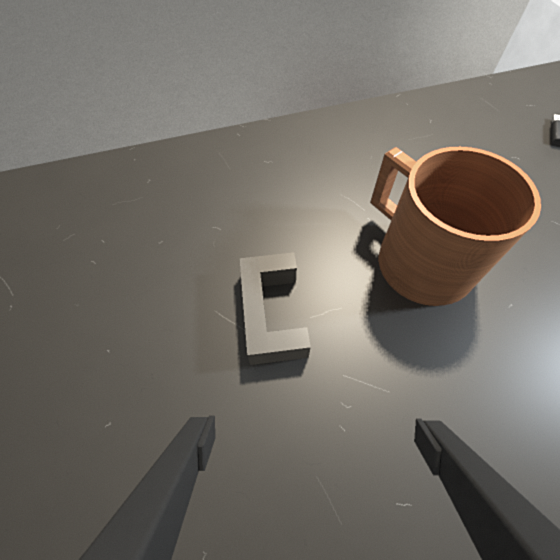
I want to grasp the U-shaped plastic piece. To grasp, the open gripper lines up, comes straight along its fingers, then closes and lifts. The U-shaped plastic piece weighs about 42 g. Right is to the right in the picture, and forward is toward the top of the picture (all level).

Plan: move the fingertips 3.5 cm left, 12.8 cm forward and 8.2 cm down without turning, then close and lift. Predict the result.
The fingers miss it, and close on air.
